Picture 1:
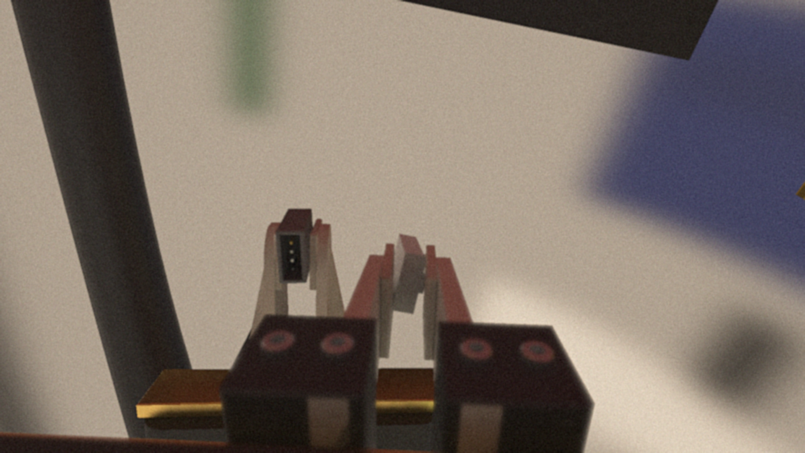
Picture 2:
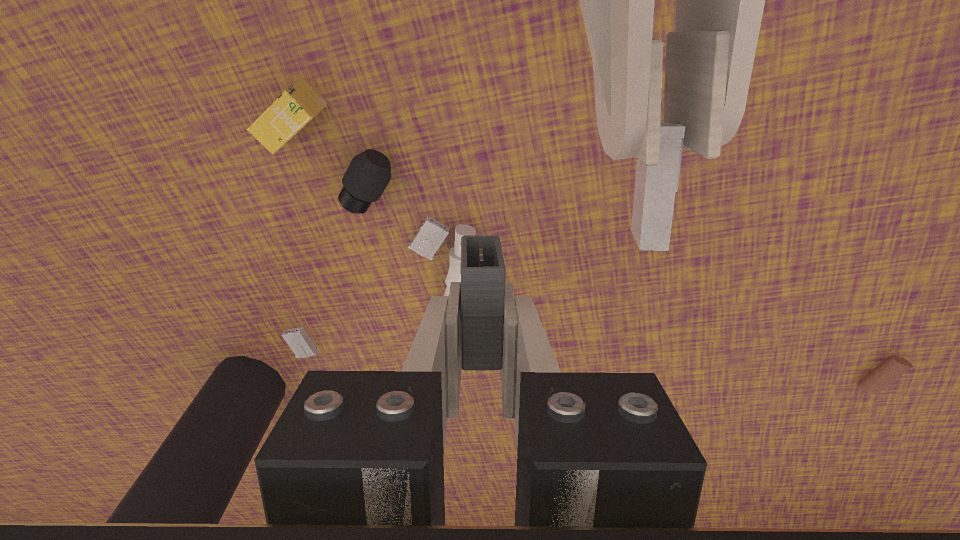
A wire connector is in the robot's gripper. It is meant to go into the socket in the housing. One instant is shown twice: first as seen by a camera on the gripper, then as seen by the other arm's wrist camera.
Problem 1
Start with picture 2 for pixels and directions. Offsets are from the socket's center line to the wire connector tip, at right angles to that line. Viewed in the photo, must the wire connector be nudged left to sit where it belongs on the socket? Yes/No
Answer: Yes
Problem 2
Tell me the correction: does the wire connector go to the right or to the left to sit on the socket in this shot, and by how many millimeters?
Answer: To the left, 34.0 millimeters
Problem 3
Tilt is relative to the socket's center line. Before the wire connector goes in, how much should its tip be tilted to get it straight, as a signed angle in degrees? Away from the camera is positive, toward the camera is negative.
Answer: +6°
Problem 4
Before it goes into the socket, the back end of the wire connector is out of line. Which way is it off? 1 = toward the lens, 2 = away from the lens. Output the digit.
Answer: 2
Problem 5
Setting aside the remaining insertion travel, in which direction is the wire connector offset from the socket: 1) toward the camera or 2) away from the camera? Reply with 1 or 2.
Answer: 2
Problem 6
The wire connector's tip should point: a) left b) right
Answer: a
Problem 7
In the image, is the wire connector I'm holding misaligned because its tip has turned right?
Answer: Yes
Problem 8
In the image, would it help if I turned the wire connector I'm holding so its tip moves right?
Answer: No
